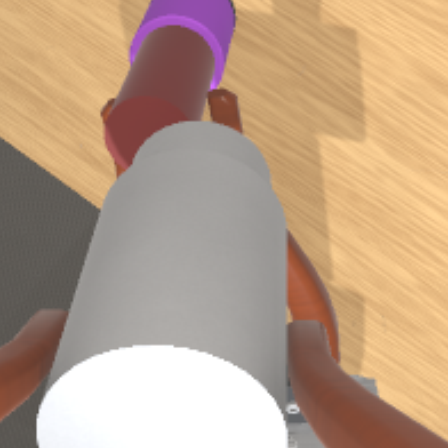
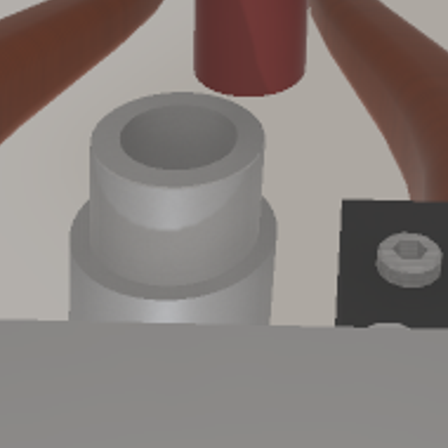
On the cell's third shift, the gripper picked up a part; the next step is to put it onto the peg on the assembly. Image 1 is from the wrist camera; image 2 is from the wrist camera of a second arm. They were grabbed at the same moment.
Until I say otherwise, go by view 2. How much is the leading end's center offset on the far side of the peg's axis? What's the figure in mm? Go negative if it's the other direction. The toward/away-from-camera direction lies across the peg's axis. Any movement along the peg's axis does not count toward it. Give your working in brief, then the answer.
View 2: leading end at (179, 135), peg at (250, 67)
View 1: leading end at (201, 183), peg at (149, 138)
Let g be the gap along the axis, d the offset away from view 2's camera, and s the offset to the right in view 2
s ≈ -12.4 mm
In view 2 it looks 11.8 mm out along the axis: 0.87 g - 0.5 d - 0.02 s = 11.8
In view 1 it looks 5.3 mm out along the axis: 0.47 g - 0.82 d + 0.32 s = 5.3
Solving: g = 10.1 mm, d = -5.5 mm
So: -5.5

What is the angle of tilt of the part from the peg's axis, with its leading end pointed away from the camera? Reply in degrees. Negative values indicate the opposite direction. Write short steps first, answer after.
Leading end at (179, 135)
30 mm back along its center line: (173, 277)
If it were straight, that would be at (179, 274)
The difference has a component of 2.0 px towards the camera
At about 3.84 px/mm, that's 2.0 / 3.84 = 0.5 mm
Its tail end leans asin(0.5 / 30) = 1° that way, so its leading end points away from the camera
So: 1

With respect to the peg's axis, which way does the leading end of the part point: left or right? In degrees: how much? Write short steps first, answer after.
Leading end at (179, 135)
30 mm back along its center line: (173, 277)
If it were straight, that would be at (179, 274)
The difference has a component of 6.1 px left
At about 5.5 px/mm, that's 6.1 / 5.5 = 1.1 mm
Its tail end leans asin(1.1 / 30) = 2° that way, so its leading end points right
So: Right, 2 degrees

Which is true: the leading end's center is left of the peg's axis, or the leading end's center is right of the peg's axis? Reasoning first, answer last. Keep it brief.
Leading end at (179, 135), peg at (250, 67)
Gap along the axis ≈ 10.2 mm
Pushed straight on, it lands at (179, 85)
Its miss has a component of 70.6 px left
Scale that way ≈ 5.71 px/mm
Offset = 70.6 / 5.71 = 12.4 mm
So: Left

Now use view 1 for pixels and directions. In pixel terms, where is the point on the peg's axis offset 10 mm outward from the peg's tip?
(141, 159)

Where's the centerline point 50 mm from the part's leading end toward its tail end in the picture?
(179, 329)

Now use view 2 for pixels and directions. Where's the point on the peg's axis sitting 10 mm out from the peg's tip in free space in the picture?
(249, 115)

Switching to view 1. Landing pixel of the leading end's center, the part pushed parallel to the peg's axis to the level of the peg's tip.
(206, 161)

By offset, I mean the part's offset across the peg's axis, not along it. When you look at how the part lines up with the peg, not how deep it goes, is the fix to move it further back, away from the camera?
No

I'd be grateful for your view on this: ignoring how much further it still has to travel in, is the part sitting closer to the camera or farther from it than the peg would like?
farther
